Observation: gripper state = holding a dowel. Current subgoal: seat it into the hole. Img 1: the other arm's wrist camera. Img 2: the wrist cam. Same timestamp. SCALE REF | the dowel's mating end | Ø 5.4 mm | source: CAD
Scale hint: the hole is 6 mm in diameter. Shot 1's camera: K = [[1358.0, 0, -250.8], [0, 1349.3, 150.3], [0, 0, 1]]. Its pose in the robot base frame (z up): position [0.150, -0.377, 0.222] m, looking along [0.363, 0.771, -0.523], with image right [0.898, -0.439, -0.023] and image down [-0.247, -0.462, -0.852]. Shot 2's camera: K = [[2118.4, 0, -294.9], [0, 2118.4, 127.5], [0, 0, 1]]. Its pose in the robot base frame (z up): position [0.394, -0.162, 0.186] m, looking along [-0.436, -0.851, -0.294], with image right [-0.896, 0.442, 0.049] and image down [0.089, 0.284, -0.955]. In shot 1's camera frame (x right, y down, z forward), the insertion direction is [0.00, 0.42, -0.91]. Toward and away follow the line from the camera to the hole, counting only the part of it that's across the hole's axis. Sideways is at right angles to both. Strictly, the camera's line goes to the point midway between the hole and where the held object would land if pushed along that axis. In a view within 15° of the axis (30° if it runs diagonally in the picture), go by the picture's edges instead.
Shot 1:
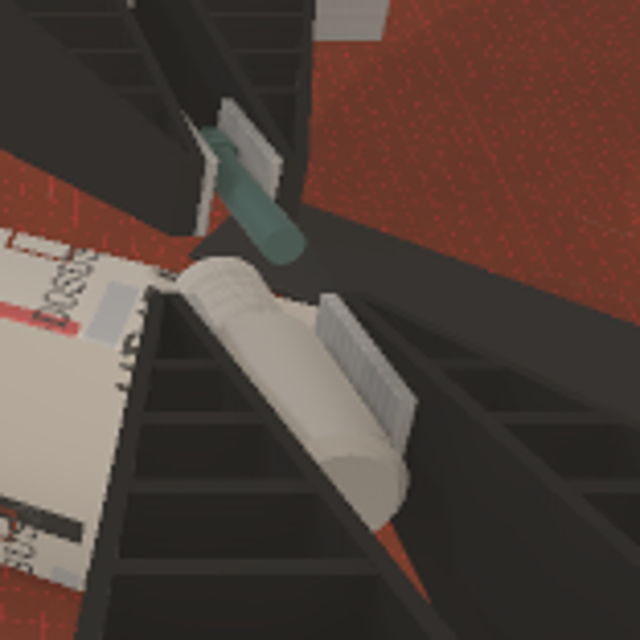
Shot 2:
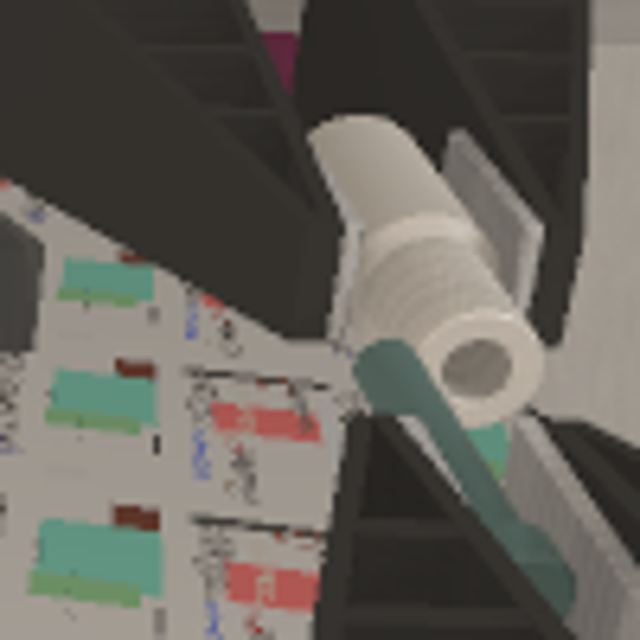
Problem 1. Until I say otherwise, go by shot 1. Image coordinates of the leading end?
[284, 245]
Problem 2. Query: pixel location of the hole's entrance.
[215, 293]
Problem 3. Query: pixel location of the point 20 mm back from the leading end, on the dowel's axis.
[230, 179]
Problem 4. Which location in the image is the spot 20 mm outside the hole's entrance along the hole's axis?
[170, 219]
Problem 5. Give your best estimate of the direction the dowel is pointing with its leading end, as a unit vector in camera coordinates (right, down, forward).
[0.02, 0.41, -0.91]
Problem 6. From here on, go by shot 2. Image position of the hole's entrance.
[477, 372]
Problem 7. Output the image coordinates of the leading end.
[385, 367]
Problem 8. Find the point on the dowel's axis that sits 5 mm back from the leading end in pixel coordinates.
[405, 400]
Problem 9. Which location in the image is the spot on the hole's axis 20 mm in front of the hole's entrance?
[566, 506]
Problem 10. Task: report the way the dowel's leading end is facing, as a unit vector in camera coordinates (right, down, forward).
[-0.02, -0.42, 0.91]
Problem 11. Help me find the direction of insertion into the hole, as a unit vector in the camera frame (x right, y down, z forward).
[0.00, -0.40, 0.92]
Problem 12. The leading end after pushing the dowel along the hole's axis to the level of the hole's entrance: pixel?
[365, 331]
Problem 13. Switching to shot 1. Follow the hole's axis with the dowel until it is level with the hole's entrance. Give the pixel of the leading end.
[300, 268]
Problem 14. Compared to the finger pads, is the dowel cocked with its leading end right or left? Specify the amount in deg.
right, 1°
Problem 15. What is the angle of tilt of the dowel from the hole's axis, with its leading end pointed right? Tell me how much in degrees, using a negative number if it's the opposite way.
+2
